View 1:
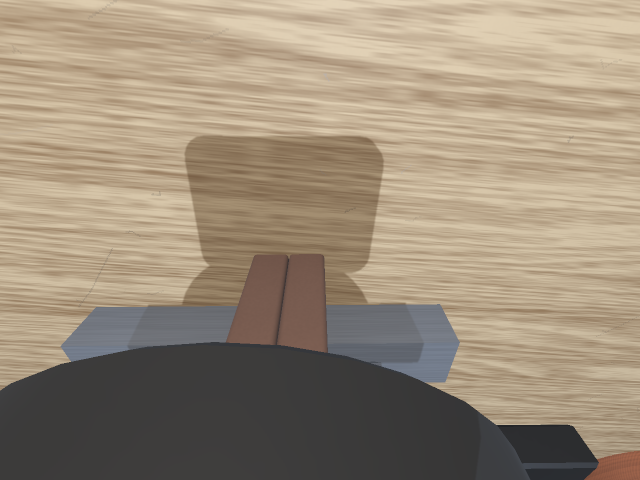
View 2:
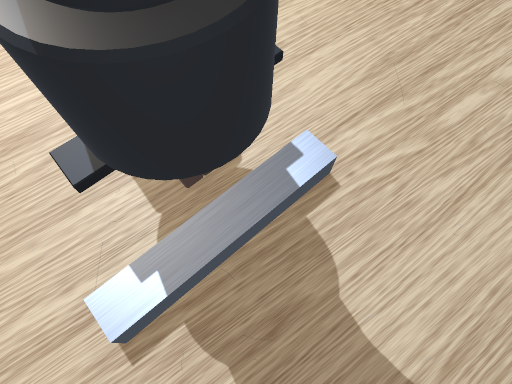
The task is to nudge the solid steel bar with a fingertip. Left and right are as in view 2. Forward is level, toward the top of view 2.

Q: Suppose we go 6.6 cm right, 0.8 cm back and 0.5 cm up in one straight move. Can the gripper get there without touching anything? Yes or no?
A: No
